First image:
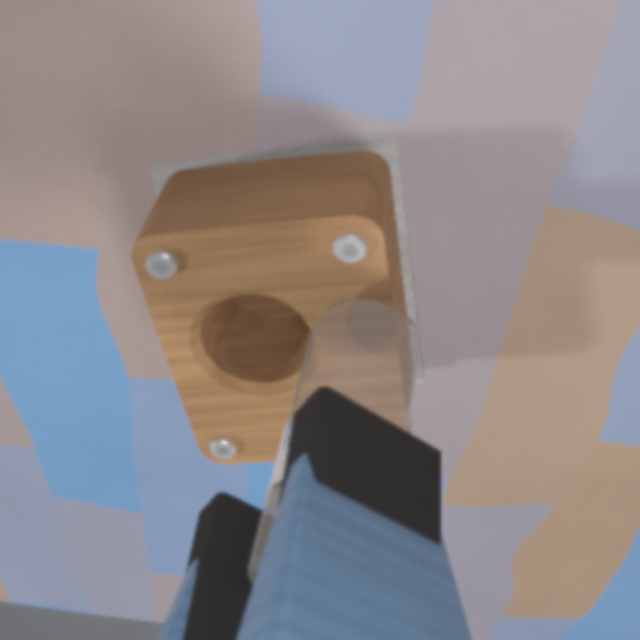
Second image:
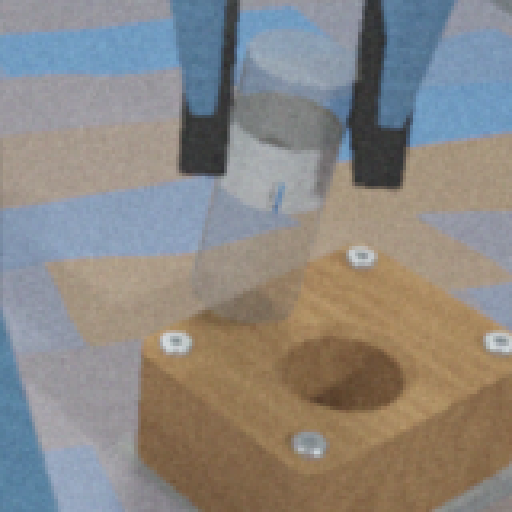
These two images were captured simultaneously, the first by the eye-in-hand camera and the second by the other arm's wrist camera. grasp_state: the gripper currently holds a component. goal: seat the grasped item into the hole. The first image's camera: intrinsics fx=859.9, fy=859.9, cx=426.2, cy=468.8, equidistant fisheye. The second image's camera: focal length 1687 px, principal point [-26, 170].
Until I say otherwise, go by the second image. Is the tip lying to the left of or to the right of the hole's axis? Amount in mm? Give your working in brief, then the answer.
Tip at [242, 295], hole at [343, 365]
Gap along the axis ≈ 3.9 mm
Pushed straight in, it lands at [240, 313]
Its miss has a component of 108.2 px left
Scale that way ≈ 5.91 px/mm
Offset = 108.2 / 5.91 = 18.3 mm
=> Left, 18.3 mm
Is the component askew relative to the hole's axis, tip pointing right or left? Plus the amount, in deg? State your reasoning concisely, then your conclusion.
Tip at [242, 295]
30 mm back along its center line: [280, 151]
If it were straight, that would be at [255, 147]
The difference has a component of 25.3 px right
At about 6.13 px/mm, that's 25.3 / 6.13 = 4.1 mm
Its tail end leans asin(4.1 / 30) = 8° that way, so its tip points left
=> Left, 8°
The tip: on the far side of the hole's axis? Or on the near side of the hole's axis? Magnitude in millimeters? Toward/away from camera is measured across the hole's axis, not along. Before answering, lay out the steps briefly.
The second image: tip at [242, 295], hole at [343, 365]
The first image: tip at [367, 335], hole at [254, 346]
Let g be the gap along the axis, d the offset away from the second image's camera, and s the offset to the right in the second image
s ≈ -18.3 mm
In the second image it looks 9.6 mm out along the axis: 0.8 g + 0.6 d + 0.02 s = 9.6
In the first image it looks 18.1 mm across the axis (right is positive): 0.91 d - 0.42 s = 18.1
Solving: g = 3.9 mm, d = 11.4 mm
=> Far side, 11.4 mm
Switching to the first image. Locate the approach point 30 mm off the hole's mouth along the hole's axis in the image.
[225, 470]
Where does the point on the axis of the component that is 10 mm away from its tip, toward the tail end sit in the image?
[358, 379]
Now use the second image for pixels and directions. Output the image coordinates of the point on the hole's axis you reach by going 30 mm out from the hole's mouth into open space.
[363, 216]
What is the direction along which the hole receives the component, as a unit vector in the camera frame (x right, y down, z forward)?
[0.01, 0.86, 0.52]
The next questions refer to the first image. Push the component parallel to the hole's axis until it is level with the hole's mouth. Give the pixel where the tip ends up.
[369, 321]
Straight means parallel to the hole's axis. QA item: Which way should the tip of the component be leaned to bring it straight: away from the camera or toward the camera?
The tip should be leaned 7° away from the camera.
